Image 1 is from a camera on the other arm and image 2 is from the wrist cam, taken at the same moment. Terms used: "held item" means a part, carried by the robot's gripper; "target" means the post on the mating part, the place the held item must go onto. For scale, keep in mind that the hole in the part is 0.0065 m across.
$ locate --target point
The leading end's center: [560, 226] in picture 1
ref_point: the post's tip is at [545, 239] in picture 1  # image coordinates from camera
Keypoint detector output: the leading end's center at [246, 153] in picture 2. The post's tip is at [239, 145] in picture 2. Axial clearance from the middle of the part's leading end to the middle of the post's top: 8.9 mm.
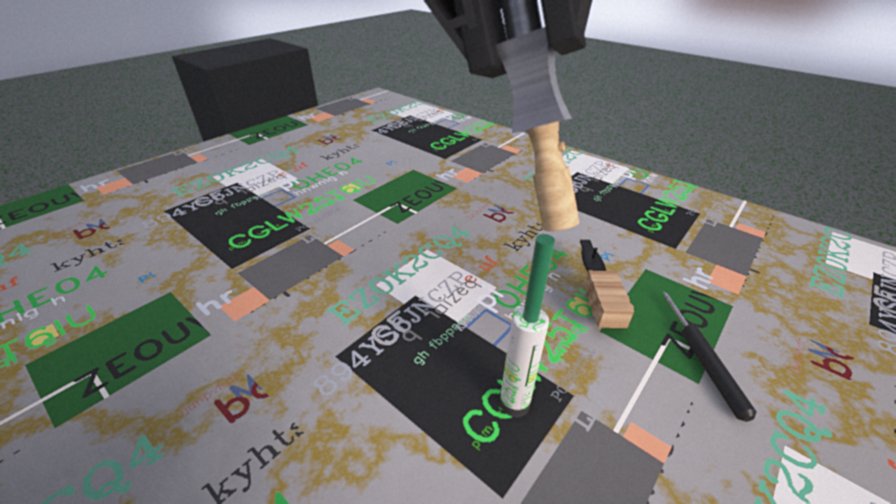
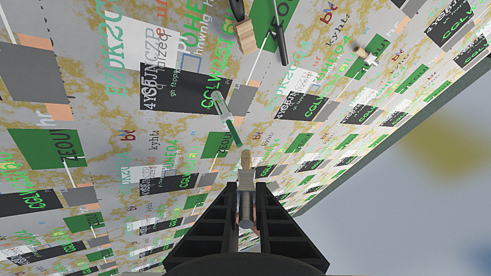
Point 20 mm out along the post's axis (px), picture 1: [555, 184]
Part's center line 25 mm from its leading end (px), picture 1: [545, 143]
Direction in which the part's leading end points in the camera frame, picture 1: [0.24, 0.95, 0.21]
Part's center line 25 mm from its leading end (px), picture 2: [246, 170]
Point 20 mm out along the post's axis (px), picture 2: [247, 161]
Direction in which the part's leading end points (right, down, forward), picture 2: [0.01, -0.51, 0.86]
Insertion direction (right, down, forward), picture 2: [-0.37, -0.71, 0.60]
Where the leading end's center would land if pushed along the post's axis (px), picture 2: [243, 146]
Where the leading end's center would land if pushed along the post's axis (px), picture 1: [556, 249]
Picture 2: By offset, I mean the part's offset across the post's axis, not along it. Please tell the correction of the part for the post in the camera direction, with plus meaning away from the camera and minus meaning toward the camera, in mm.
-5 mm
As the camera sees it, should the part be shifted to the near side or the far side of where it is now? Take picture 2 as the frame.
the near side
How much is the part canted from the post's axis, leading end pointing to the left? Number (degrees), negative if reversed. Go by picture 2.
-15.3
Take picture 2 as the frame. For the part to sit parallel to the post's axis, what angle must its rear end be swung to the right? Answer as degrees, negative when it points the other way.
15.3
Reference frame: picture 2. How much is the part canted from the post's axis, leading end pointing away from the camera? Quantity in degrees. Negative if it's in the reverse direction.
25.1
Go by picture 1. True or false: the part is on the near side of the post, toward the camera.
True
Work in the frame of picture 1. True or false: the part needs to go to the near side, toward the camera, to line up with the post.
False
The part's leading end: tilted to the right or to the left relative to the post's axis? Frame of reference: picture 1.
Right
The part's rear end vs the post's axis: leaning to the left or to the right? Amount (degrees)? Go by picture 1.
Left, 21.0°
